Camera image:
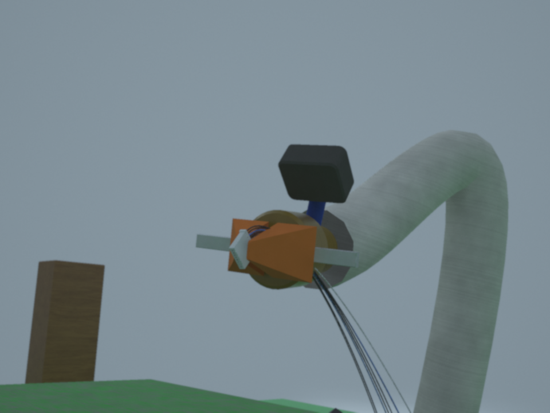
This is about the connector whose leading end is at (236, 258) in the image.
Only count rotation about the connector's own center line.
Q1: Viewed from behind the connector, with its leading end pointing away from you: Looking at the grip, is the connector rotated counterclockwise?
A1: No
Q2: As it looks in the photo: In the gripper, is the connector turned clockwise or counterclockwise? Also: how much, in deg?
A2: Counterclockwise, 9 degrees
